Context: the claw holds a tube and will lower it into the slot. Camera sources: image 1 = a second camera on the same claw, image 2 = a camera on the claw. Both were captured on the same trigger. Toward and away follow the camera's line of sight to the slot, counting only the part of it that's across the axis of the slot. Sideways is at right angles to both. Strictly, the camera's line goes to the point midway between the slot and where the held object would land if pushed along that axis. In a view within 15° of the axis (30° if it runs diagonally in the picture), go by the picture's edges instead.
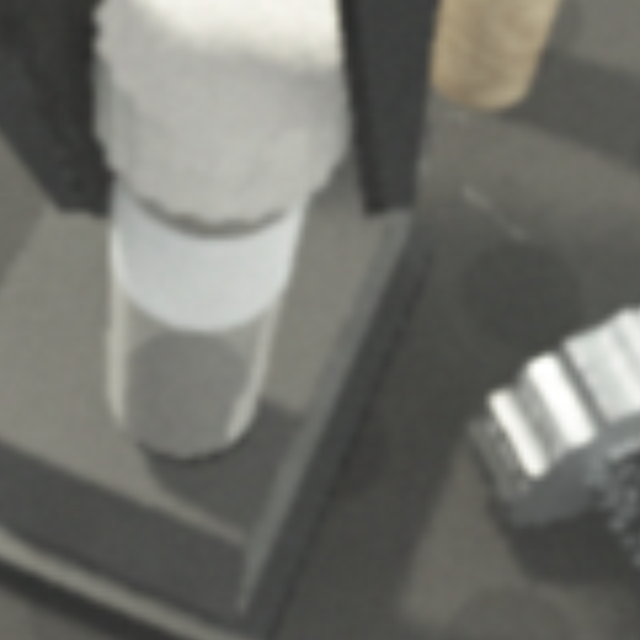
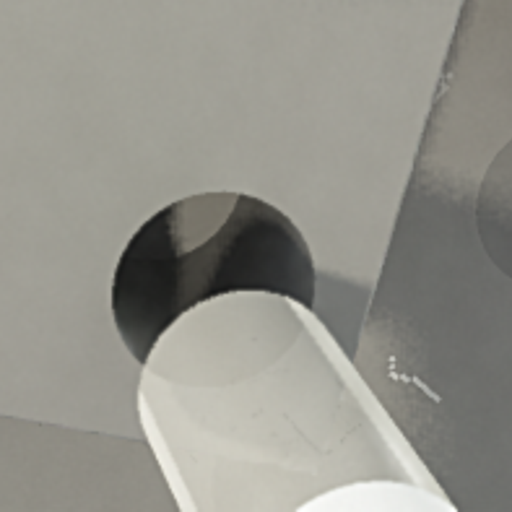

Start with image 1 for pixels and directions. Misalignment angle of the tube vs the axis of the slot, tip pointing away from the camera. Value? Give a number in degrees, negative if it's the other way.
1
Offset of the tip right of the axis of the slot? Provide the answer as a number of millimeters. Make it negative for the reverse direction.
-1
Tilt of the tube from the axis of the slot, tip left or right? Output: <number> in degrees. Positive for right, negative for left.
-3
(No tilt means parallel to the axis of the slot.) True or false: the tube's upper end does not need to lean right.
true
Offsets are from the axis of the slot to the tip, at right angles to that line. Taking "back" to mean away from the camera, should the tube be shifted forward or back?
back
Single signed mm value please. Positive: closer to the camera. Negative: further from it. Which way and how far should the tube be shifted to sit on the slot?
-4
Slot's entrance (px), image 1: (186, 395)
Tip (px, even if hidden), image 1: (182, 392)
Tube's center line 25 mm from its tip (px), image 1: (195, 297)
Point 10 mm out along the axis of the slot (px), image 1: (187, 361)
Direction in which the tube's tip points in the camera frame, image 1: [-0.23, 0.48, 0.85]
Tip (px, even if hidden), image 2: (237, 383)
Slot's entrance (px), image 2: (214, 290)
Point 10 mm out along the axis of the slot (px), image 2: (236, 334)
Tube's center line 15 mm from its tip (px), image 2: (284, 464)
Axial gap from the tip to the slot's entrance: 10 mm
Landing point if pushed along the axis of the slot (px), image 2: (214, 335)
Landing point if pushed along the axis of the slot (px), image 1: (182, 426)
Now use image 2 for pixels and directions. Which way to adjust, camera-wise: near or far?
Near.
